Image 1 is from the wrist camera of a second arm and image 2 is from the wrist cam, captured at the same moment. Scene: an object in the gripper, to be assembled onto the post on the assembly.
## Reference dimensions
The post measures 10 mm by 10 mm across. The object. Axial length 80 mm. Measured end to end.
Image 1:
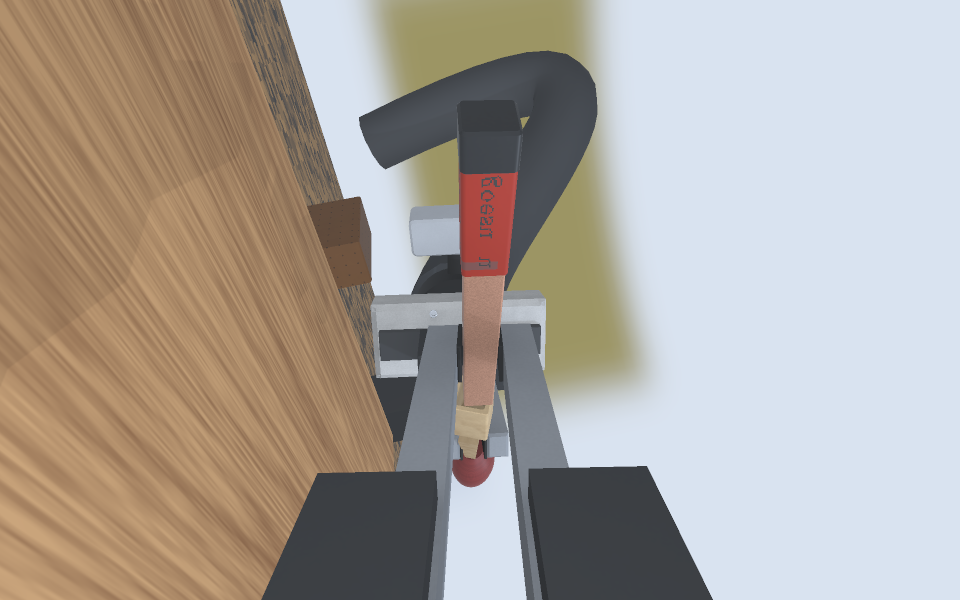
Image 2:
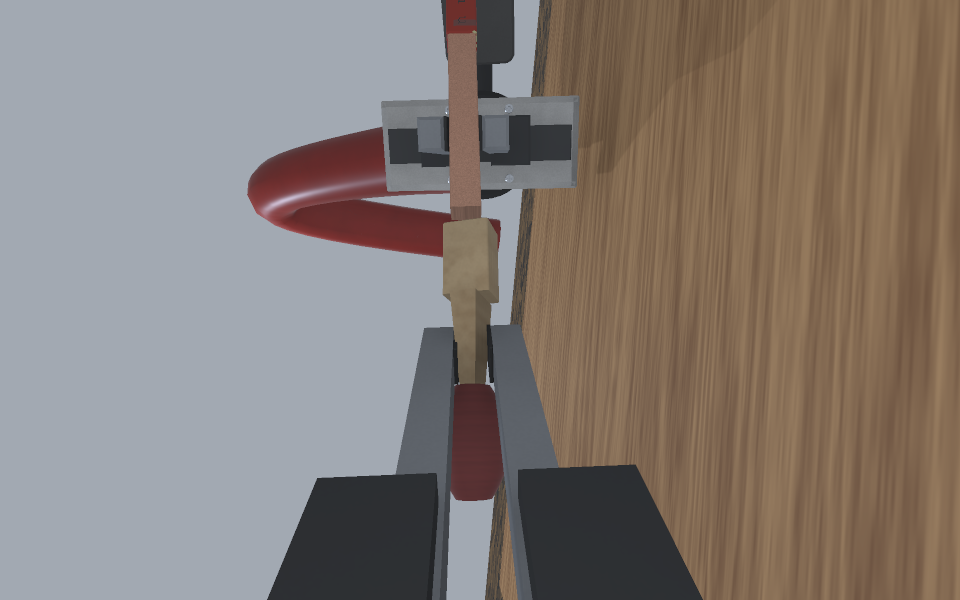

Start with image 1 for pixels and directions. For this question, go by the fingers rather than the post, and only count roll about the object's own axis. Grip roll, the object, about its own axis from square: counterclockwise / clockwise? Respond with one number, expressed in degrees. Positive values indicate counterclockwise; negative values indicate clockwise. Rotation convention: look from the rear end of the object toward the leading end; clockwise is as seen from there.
15.4
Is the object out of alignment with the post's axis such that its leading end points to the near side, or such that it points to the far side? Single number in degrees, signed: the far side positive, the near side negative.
-0.4
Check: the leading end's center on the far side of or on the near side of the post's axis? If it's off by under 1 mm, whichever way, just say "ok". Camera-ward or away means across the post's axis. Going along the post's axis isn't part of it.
Far side
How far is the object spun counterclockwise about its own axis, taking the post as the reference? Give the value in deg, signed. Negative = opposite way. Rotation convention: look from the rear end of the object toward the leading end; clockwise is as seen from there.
15.4
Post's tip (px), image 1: (477, 392)
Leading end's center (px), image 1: (472, 394)
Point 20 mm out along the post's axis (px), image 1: (476, 417)
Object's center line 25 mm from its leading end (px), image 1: (472, 422)
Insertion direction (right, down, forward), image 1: [0.02, -0.62, -0.78]
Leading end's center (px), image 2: (470, 228)
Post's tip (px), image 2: (466, 213)
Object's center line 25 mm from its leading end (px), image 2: (471, 304)
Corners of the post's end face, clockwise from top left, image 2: (449, 206), (481, 205), (481, 219), (451, 220)
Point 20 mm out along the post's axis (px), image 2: (467, 271)
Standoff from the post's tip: 7.0 mm
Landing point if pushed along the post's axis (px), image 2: (470, 208)
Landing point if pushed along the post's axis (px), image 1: (472, 384)
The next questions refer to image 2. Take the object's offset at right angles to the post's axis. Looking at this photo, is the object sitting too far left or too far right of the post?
It's sitting too far right.
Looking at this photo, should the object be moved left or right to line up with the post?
It should be moved left.
